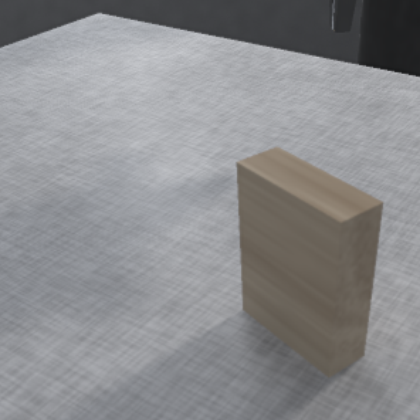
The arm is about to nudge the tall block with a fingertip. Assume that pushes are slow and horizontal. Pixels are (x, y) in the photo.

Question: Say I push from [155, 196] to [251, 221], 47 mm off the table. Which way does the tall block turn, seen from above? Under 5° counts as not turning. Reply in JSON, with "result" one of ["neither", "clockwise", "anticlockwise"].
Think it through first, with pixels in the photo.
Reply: In the photo, it goes mostly right.
The center of mass is at [303, 263]. Projected to the push's height, it's at [304, 235].
The push's line passes through the center of mass.
Pushing right, through the center of mass, slides it with almost no turn.
Answer: {"result": "neither"}
